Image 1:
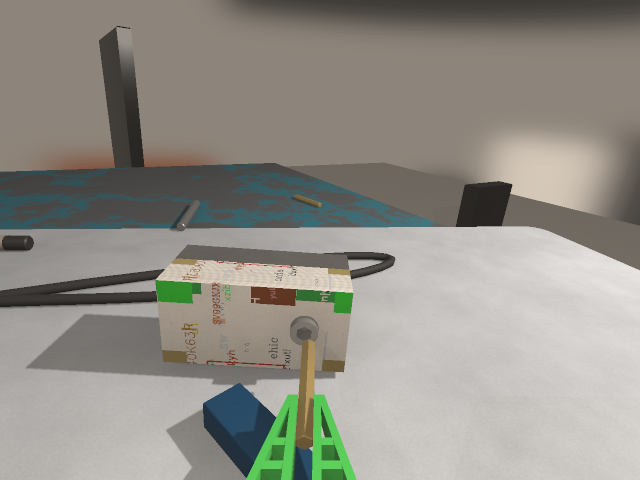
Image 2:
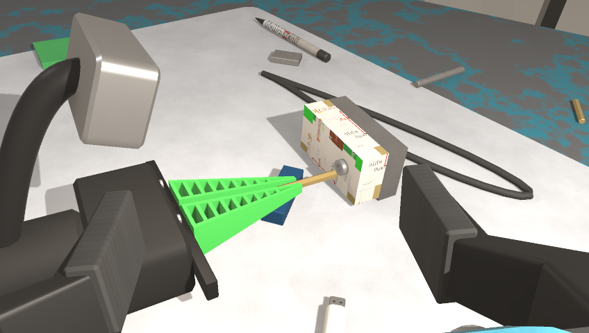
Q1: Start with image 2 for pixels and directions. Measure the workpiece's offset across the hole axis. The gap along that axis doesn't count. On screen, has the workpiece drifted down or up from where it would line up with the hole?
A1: Down

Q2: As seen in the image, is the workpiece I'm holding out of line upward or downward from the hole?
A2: downward

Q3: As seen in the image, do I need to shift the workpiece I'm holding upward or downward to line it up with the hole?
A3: upward
